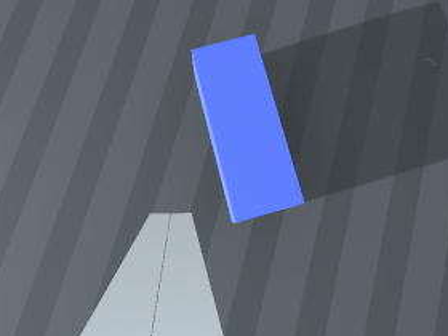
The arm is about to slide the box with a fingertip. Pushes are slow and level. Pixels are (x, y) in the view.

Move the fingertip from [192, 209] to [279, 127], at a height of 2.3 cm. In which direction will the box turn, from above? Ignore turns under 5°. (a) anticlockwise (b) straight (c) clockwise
a
